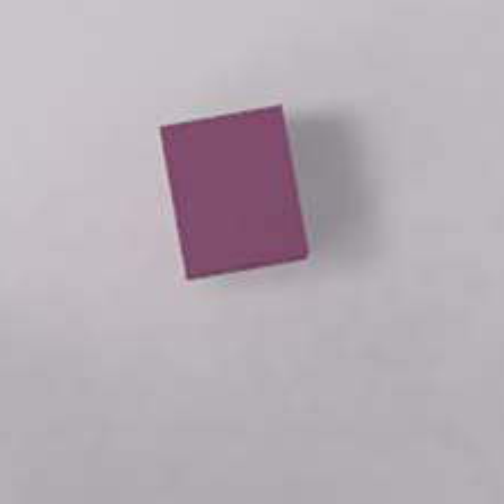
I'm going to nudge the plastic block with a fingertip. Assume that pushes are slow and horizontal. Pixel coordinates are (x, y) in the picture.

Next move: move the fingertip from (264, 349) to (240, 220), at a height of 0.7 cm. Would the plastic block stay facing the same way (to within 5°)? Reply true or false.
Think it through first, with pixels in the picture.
In the picture, it goes mostly up.
The center of mass is at (233, 193).
The push's line passes through the center of mass.
Pushing up, through the center of mass, slides it with almost no turn.
Answer: true
